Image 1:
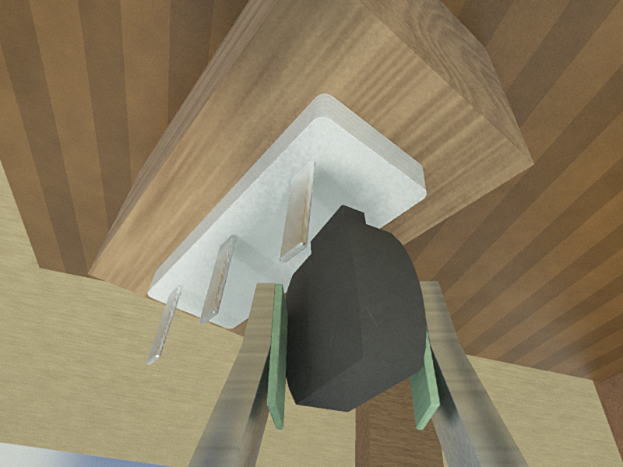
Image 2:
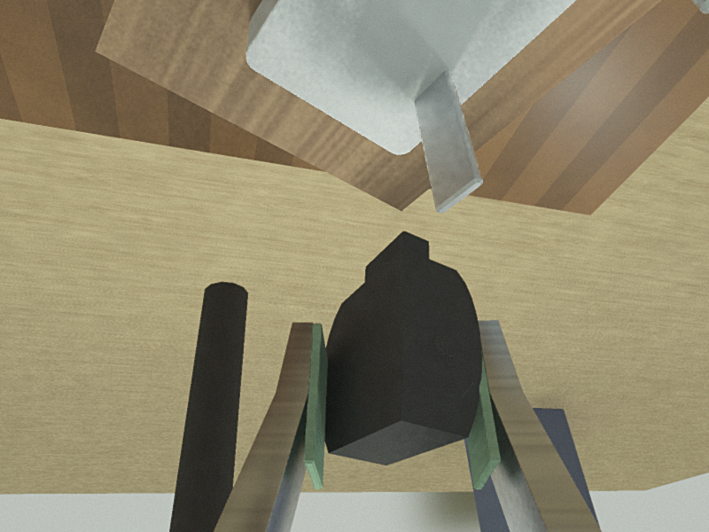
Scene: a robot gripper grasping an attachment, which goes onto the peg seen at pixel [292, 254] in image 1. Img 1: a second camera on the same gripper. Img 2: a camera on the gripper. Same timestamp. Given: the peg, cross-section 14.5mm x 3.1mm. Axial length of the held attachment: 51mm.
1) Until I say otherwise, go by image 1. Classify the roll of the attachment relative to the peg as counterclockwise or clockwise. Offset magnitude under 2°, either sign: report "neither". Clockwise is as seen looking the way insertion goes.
counterclockwise
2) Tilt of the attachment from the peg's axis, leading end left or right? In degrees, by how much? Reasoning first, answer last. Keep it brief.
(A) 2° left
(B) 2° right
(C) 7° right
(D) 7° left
Leading end at (336, 227)
50 mm back along its center line: (354, 384)
If it were straight, that would be at (329, 383)
The difference has a component of 24.7 px right
At about 4.2 px/mm, that's 24.7 / 4.2 = 5.9 mm
Its tail end leans asin(5.9 / 50) = 7° that way, so its leading end points left
=> D
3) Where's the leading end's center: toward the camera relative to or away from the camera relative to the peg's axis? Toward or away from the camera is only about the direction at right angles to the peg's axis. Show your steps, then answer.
Image 1: leading end at (336, 227), peg at (292, 254)
Image 2: leading end at (395, 254), peg at (459, 198)
Let g be the gap along the axis, d the offset away from image 1's camera, and s the offset to the right in image 1
s ≈ 13.7 mm
In image 1 it looks -10.1 mm out along the axis: 0.79 g + 0.61 d - 0.04 s = -10.1
In image 2 it looks 10.2 mm out along the axis: 0.75 g - 0.61 d - 0.25 s = 10.2
Solving: g = 2.6 mm, d = -19.1 mm
=> toward
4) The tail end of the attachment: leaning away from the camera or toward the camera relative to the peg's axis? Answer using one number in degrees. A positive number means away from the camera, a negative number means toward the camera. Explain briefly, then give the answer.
Leading end at (336, 227)
50 mm back along its center line: (354, 384)
If it were straight, that would be at (329, 383)
The difference has a component of 0.0 px away from the camera
At about 1.68 px/mm, that's 0.0 / 1.68 = 0.0 mm
Its tail end leans asin(0.0 / 50) = 0° that way
=> 0
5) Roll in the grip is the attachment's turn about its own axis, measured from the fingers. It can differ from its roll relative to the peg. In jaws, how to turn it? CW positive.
-31°
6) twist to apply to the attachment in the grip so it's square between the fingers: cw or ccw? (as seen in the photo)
ccw
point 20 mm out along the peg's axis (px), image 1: (286, 303)
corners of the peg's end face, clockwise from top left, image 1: (280, 261), (301, 245), (305, 247), (284, 263)
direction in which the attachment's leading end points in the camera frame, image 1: [-0.05, -0.76, 0.65]
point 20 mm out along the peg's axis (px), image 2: (475, 264)
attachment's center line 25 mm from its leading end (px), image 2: (394, 336)
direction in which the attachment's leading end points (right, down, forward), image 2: [0.06, -0.81, 0.58]
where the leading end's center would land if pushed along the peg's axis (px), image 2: (394, 246)
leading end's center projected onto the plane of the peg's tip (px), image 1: (336, 221)
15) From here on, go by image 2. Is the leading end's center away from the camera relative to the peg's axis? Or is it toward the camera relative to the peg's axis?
away
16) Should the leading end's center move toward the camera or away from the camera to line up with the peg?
toward
